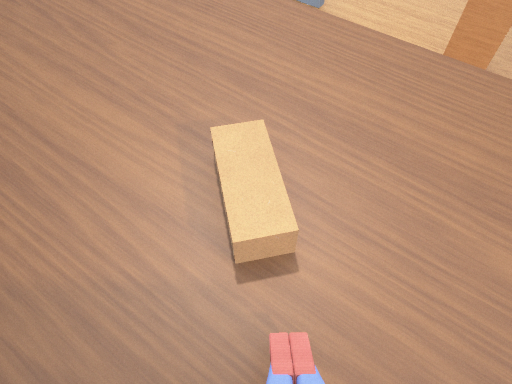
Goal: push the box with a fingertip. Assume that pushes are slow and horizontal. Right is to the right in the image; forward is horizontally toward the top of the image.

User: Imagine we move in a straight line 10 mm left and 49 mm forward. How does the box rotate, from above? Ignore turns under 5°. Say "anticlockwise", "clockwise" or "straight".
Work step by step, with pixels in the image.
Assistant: The push goes from [288, 339] to [263, 235].
In the image, it goes mostly up.
The center of mass is at [250, 186].
The push's line passes through the center of mass.
Pushing up, through the center of mass, slides it with almost no turn.
Answer: straight

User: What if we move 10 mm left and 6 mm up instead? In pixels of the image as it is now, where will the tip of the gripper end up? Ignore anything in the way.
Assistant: [264, 335]

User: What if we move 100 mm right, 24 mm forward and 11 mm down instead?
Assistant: [493, 292]

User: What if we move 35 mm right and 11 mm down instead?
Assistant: [365, 345]

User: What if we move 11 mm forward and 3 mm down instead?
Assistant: [286, 316]

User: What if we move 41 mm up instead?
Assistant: [296, 308]

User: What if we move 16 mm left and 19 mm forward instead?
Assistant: [250, 294]
